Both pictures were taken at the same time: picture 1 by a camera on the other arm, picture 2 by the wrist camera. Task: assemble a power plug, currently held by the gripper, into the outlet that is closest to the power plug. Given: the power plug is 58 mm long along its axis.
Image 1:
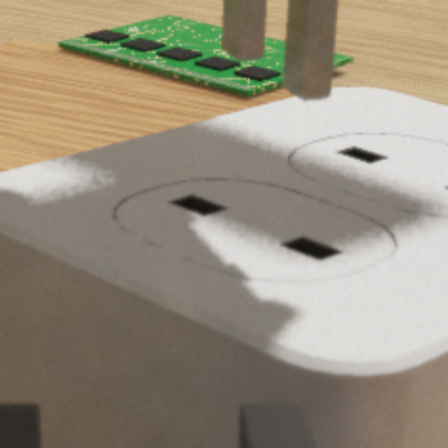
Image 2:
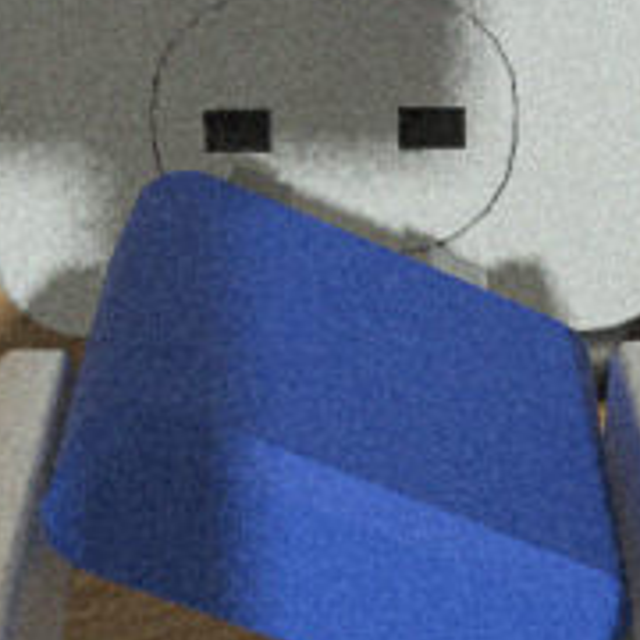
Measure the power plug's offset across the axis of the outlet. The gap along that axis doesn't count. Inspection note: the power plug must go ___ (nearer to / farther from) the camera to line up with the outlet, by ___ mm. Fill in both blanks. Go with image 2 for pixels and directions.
Nearer to, 0.8 mm
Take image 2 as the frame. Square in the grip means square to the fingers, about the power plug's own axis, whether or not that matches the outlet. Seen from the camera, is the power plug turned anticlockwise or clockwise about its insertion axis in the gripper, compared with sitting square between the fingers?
Clockwise
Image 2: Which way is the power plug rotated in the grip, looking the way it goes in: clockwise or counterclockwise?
clockwise
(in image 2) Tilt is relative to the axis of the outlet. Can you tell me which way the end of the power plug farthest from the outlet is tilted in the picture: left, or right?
Left
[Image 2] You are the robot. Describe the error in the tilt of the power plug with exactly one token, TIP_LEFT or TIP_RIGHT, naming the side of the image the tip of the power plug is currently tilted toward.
TIP_RIGHT
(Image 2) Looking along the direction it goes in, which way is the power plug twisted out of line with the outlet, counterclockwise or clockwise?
It's twisted 25.5° clockwise out of line.
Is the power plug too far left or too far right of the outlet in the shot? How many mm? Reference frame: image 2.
Right, 1.9 mm
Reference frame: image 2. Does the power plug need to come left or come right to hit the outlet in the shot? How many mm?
Left, 1.9 mm
